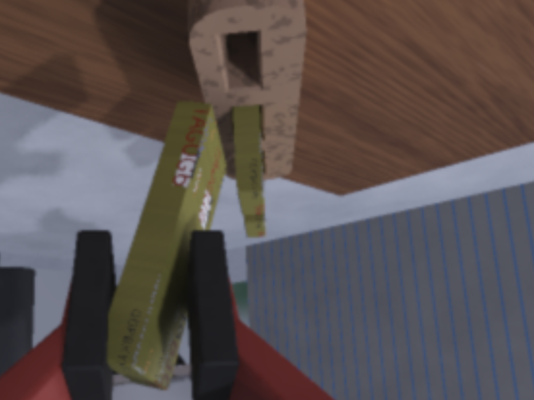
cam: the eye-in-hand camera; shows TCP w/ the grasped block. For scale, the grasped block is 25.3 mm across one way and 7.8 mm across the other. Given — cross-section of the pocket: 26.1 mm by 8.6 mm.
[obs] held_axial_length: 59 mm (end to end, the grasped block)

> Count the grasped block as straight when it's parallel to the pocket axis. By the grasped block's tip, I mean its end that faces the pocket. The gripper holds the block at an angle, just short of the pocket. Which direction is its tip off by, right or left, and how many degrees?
Right, 14.6 degrees
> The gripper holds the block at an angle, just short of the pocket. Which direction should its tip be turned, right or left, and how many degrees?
Left, 14.6 degrees
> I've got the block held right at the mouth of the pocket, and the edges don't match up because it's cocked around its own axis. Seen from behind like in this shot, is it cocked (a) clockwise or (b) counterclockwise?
b
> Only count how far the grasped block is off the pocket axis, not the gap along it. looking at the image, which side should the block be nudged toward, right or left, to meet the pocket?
right
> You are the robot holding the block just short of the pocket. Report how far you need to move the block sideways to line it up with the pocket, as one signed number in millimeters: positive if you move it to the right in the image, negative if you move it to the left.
+9.9 mm
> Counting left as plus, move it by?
-9.9 mm
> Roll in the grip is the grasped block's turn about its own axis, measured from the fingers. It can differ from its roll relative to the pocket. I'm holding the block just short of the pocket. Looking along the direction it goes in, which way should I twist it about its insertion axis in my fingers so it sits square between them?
Clockwise
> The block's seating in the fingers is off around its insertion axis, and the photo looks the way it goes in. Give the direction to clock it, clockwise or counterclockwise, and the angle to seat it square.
clockwise, 15.5°
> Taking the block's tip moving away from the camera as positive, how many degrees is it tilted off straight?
12.1°
